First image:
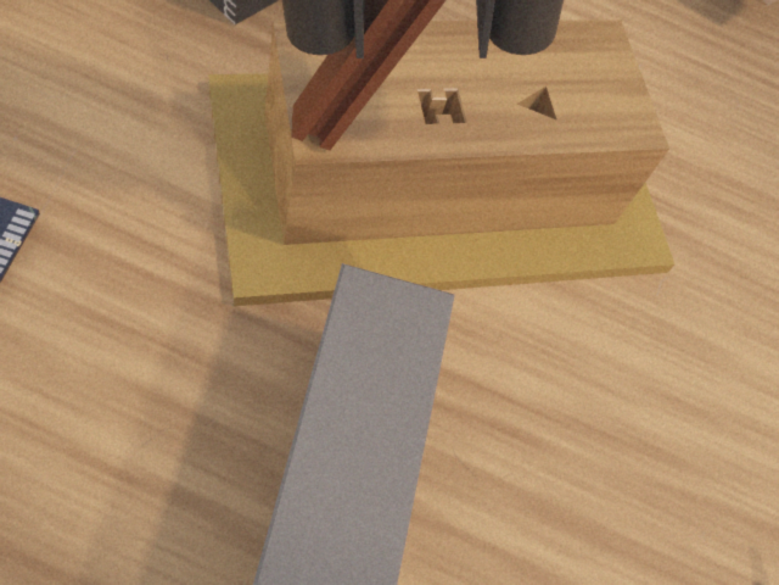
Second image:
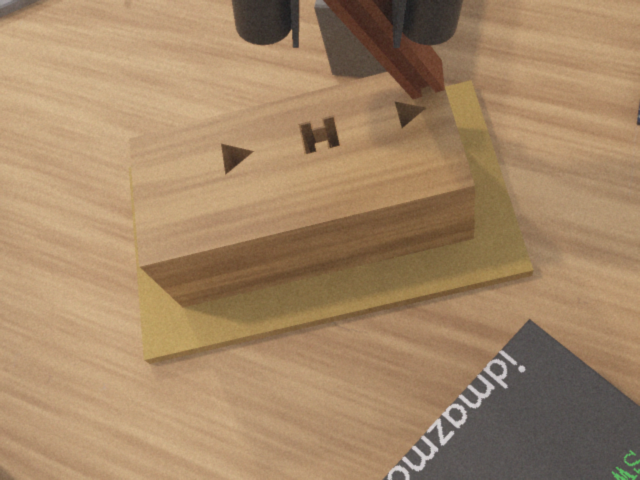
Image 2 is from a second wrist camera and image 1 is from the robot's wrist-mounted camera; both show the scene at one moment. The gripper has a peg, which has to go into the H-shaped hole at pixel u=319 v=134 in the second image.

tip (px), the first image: x=310, y=130
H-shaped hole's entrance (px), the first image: x=441, y=106
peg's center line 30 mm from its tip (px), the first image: x=387, y=22
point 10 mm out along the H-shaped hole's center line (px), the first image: x=453, y=73
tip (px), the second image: x=428, y=81
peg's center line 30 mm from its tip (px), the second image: x=372, y=14
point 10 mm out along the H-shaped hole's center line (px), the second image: x=311, y=111
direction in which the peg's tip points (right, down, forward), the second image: [0.50, 0.29, 0.82]
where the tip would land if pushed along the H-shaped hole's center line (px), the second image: x=428, y=85
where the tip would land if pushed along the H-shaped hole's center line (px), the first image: x=309, y=135

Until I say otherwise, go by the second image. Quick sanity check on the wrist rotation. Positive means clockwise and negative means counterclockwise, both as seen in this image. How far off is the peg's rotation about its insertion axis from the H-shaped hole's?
10.0°

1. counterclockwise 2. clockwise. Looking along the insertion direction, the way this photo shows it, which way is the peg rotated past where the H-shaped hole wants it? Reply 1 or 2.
2

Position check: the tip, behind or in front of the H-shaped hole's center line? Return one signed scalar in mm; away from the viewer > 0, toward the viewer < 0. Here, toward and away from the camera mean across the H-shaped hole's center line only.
+7.2

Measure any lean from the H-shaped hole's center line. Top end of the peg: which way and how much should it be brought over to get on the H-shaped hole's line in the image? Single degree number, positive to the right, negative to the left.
20.2°

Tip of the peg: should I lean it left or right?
Left.

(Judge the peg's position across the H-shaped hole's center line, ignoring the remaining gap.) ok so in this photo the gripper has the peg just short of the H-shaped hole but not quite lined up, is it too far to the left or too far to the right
too far to the right

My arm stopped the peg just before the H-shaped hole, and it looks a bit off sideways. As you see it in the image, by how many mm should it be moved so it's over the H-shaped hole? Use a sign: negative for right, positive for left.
+27.8 mm

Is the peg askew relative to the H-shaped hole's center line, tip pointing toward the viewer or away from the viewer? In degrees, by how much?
away, 1.5°

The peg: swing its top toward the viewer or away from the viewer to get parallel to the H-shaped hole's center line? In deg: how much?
away, 1.5°

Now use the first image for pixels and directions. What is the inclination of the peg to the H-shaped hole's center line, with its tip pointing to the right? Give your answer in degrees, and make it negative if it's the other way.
-18.5

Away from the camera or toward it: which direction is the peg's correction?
Away from the camera.
